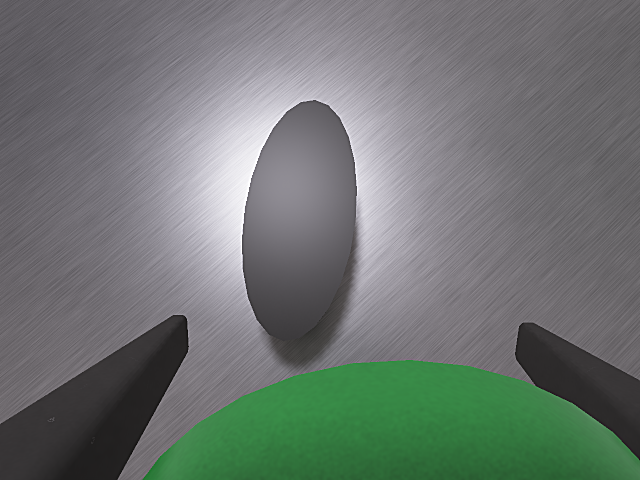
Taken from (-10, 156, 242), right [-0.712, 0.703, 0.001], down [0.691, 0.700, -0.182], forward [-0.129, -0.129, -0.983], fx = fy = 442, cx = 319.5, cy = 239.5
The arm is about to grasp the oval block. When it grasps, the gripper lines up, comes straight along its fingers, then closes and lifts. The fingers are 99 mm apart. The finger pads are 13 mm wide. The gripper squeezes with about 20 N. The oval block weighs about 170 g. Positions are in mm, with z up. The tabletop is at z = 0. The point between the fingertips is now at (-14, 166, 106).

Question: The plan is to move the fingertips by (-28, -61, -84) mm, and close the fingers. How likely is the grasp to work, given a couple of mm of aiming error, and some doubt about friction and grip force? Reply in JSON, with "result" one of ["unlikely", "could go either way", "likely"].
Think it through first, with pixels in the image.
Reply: Open fingertips: (197, 202) and (390, 206)
Their height above the table: 22 mm
Way in: clear.
The fingers overlap it by 22 mm from their tips.
Width at the pads: 52 mm
Once gripped, the pads press on it head-on.
Weight: about 170 g
Center of mass: (301, 223)
The pads can hold that.
Answer: {"result": "likely"}
